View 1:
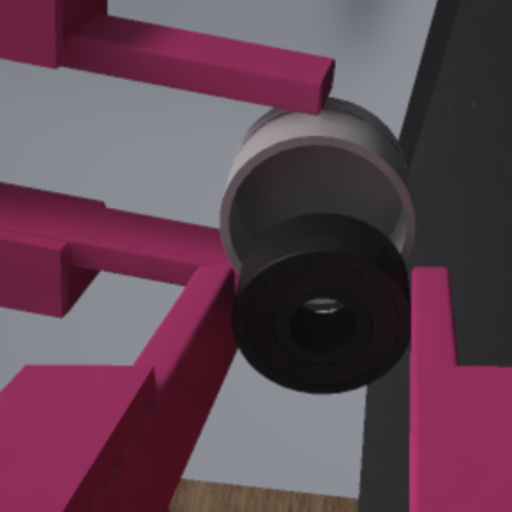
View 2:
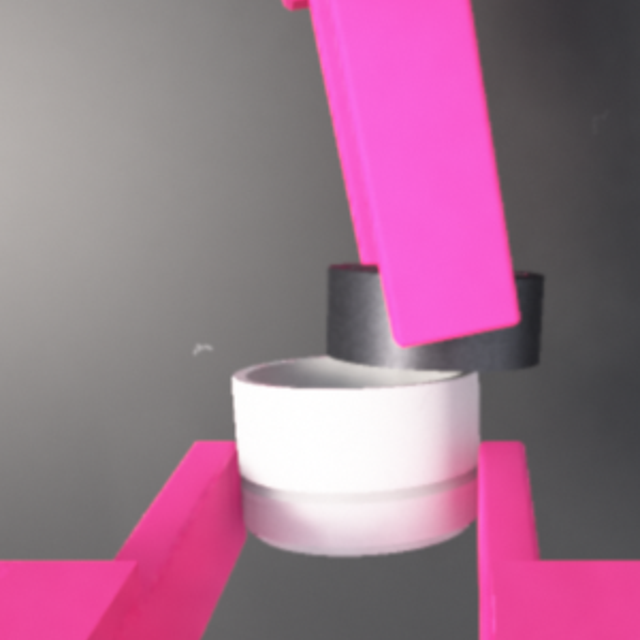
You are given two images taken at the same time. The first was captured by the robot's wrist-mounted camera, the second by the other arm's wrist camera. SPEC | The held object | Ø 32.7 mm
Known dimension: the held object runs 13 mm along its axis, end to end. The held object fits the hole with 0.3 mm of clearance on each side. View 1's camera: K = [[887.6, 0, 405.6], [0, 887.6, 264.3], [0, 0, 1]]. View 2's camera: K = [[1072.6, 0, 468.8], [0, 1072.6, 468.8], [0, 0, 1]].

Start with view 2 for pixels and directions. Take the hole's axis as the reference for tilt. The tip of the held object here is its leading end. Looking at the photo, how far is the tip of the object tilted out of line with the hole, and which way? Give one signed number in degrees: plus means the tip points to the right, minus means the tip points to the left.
-3.9°

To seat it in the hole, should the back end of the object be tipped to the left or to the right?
left

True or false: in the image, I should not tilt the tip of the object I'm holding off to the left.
True

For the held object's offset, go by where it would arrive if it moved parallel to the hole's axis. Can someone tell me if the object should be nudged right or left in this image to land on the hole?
It should be nudged left.

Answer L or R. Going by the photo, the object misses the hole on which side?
R

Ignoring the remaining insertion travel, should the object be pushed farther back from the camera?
No.

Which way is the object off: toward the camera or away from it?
Away from the camera, 1.8 mm.

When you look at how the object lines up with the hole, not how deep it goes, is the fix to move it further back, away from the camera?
No
